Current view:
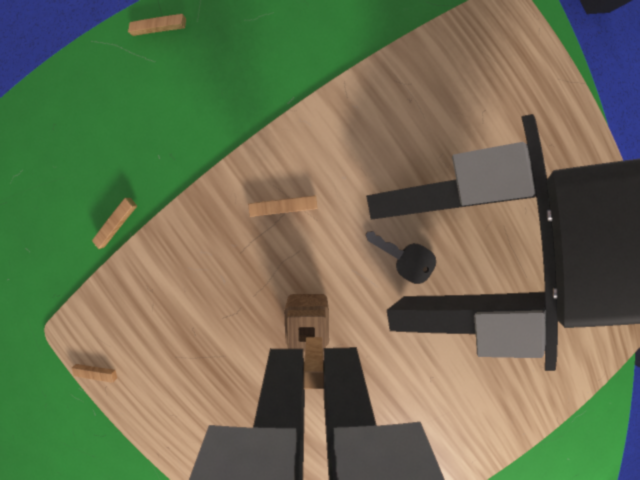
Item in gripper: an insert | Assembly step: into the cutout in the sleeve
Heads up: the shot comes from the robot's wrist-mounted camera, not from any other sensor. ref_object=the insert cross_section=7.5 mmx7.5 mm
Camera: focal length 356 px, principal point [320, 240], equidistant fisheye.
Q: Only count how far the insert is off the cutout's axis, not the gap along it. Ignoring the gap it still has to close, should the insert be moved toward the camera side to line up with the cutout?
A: No

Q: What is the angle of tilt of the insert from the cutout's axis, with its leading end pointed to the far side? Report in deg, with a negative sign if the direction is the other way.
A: 4

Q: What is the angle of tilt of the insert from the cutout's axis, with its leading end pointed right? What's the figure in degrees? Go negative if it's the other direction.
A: 1
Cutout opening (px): [306, 334]
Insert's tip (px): [314, 344]
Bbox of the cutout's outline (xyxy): [298, 326, 315, 342]
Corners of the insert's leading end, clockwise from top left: [306, 337], [322, 336], [322, 351], [306, 351]
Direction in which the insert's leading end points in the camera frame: [-0.01, -0.07, 1.00]
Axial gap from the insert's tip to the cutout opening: 17 mm
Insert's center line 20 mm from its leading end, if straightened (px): [314, 364]
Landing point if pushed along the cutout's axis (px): [314, 330]
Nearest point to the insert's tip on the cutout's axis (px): [306, 348]
